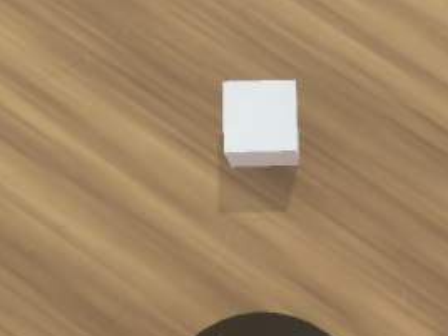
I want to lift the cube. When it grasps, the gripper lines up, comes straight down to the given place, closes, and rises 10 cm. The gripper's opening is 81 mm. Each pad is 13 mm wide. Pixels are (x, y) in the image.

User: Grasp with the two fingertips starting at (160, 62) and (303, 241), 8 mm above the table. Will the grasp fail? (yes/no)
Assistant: yes
